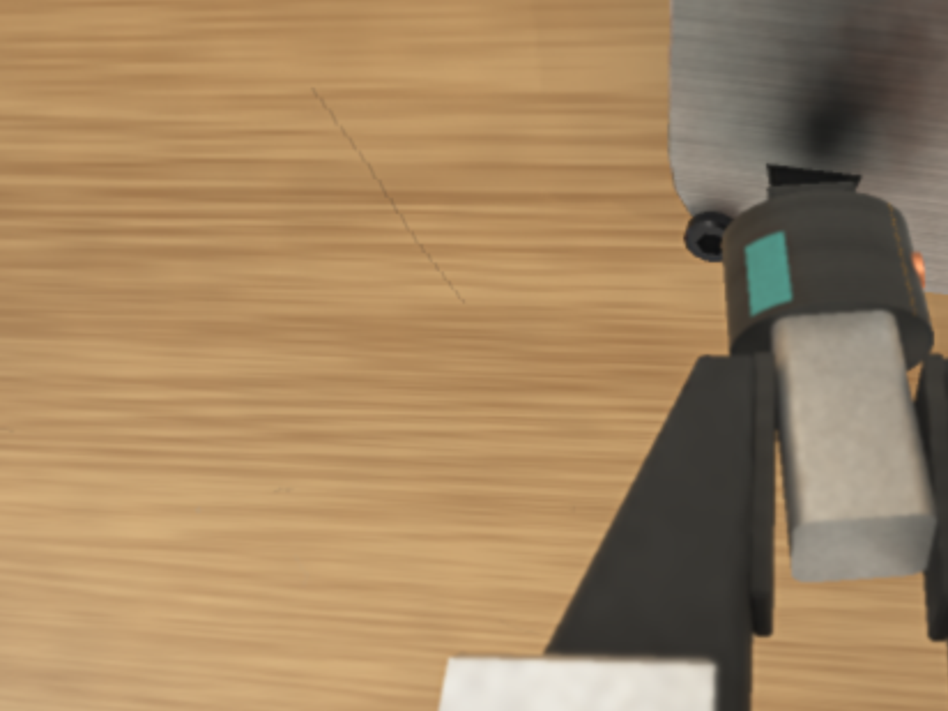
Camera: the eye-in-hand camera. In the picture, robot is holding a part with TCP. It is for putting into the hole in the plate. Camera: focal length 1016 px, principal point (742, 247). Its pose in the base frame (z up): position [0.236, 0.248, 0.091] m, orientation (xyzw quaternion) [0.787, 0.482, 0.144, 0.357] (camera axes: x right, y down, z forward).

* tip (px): (809, 202)
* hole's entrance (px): (810, 192)
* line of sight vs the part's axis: 44.5°
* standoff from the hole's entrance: 3.2 mm
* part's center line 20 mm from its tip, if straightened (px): (793, 351)
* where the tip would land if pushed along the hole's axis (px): (811, 181)
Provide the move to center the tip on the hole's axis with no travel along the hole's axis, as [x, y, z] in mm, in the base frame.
[1.3, -0.7, 0.0]
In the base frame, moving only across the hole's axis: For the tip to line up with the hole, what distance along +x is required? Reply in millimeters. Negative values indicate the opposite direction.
1.3
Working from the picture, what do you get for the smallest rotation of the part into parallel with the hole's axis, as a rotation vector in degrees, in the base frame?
[8, -7, 0]
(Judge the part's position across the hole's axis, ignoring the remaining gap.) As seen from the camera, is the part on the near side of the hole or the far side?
near
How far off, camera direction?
1.5 mm too close to the camera.
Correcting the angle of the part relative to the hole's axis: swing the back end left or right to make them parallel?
left
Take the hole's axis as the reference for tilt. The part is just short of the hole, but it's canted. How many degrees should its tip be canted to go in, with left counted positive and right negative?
-10.4°
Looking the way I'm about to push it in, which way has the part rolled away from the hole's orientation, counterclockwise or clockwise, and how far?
Counterclockwise, 5.0°.
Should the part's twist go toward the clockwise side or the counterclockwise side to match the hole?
clockwise
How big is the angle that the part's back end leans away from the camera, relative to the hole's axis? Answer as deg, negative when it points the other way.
1.3
